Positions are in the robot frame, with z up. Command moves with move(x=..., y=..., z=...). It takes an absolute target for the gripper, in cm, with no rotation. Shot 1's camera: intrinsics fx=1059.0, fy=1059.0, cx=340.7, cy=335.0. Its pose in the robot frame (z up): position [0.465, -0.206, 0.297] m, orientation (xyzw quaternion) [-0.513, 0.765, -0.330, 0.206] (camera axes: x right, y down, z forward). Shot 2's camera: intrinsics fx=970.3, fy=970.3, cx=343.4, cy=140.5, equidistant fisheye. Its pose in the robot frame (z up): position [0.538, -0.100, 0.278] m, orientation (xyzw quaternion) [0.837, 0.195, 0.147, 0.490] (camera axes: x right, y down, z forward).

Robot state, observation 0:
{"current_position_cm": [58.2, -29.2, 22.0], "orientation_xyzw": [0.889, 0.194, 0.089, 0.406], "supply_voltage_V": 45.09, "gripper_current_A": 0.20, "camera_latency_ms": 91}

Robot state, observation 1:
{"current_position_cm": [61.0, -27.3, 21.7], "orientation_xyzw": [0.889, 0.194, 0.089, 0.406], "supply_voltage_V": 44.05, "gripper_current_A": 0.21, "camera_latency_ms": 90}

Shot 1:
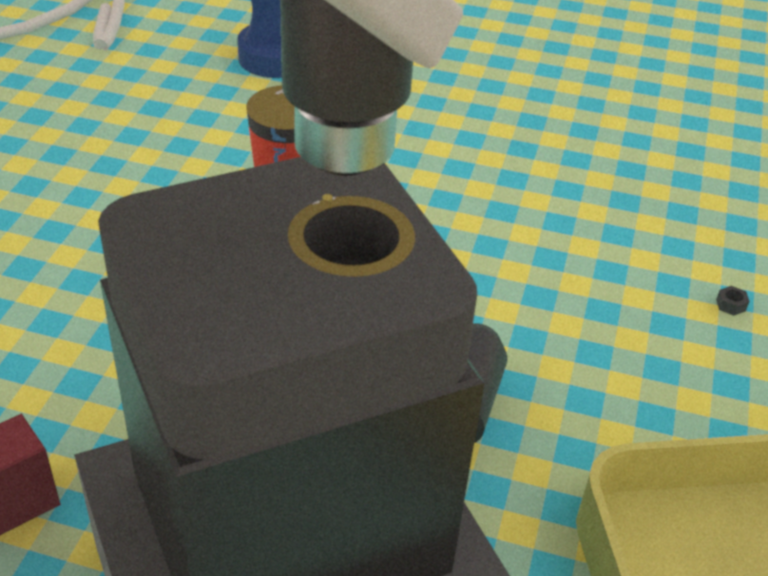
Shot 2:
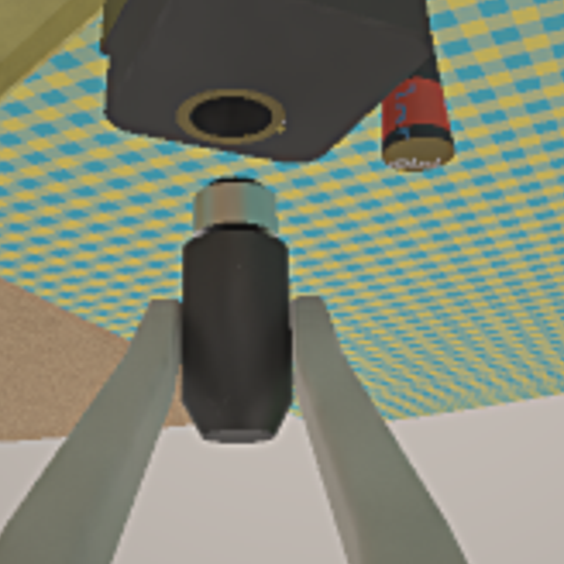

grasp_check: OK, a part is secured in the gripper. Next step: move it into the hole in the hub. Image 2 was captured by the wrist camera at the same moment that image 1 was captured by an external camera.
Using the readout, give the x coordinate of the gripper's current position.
61.0
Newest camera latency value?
90 ms
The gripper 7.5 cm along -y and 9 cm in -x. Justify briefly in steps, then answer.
Now at [61.0, -27.3, 21.7]
Move by [-9.0, -7.5, 0.0]
x: 61.0 - 9.0 = 52.0
y: -27.3 - 7.5 = -34.8
z: 21.7 + 0.0 = 21.7
Final answer: move(x=52.0, y=-34.8, z=21.7)
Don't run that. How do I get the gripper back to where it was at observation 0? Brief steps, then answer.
Now at [61.0, -27.3, 21.7]
Move by [-2.8, -1.9, 0.3]
x: 61.0 - 2.8 = 58.2
y: -27.3 - 1.9 = -29.2
z: 21.7 + 0.3 = 22.0
Final answer: move(x=58.2, y=-29.2, z=22.0)
